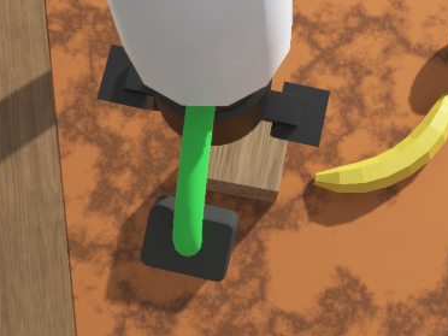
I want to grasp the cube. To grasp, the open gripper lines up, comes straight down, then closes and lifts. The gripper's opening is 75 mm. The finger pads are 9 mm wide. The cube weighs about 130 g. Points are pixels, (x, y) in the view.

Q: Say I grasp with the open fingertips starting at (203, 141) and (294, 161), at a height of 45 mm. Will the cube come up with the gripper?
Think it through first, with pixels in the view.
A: Way in: clear.
The fingers overlap it by 15 mm from their tips.
Width at the pads: 59 mm
Once gripped, the pads press on it head-on.
Weight: about 130 g
Center of mass: (247, 155), 1 mm horizontally from the middle of where it's gripped
The pads can hold that.
Answer: Yes
